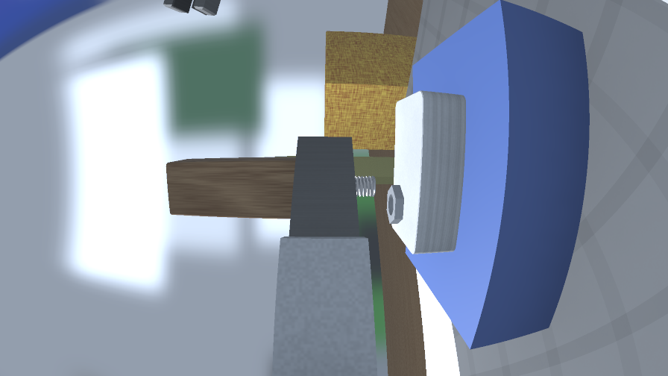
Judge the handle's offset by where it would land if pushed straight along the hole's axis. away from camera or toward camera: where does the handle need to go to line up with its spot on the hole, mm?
away from camera, 12.6 mm
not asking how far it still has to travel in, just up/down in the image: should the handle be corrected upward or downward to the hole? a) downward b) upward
a
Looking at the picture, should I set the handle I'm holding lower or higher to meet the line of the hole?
lower
